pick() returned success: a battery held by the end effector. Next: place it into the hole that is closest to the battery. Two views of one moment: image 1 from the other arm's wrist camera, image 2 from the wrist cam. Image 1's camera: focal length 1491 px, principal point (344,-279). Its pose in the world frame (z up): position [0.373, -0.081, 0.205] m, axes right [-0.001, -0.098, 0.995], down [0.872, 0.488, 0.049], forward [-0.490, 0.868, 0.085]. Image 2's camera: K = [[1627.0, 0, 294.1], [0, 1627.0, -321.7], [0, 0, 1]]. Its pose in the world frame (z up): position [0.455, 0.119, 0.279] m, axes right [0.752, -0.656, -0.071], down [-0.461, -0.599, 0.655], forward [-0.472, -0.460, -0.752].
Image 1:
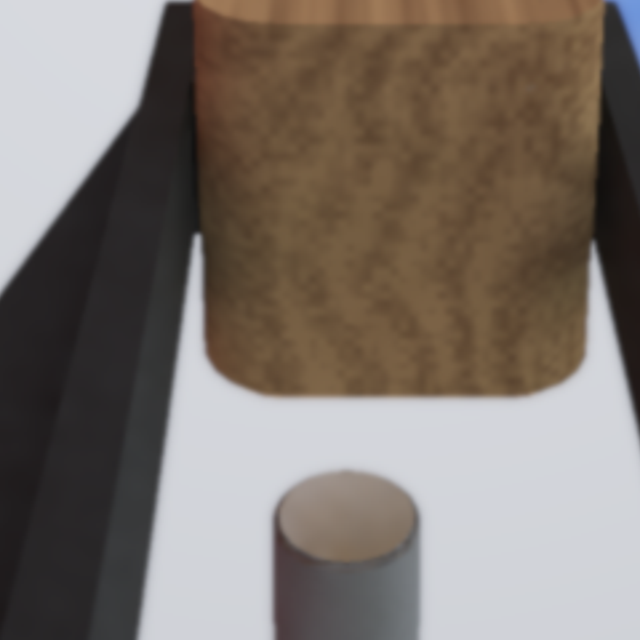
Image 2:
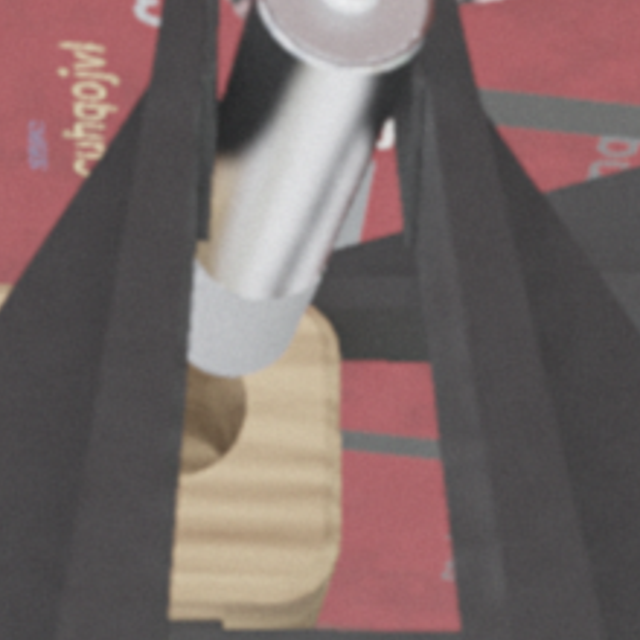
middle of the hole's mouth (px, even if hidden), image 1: (360,276)
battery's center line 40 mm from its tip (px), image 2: (333,26)
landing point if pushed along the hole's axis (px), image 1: (346,308)
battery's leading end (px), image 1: (346,514)
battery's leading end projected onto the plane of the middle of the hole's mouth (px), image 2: (220,392)
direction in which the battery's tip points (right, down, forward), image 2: [-0.18, 0.69, 0.70]
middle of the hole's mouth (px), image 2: (178,403)
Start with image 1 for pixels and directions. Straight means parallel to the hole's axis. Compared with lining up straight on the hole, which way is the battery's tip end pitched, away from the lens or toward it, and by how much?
Away from the lens, 6°
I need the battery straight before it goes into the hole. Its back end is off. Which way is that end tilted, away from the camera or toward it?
Toward the camera.
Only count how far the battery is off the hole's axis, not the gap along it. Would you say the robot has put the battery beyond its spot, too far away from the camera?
No
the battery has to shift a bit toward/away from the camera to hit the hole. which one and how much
away, 3.5 mm
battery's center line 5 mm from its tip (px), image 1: (346,578)
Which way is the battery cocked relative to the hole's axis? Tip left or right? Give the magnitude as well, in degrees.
0°
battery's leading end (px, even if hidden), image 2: (230,308)
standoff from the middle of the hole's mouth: 16.6 mm
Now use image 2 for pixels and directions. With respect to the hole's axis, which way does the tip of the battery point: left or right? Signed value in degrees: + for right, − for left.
-6
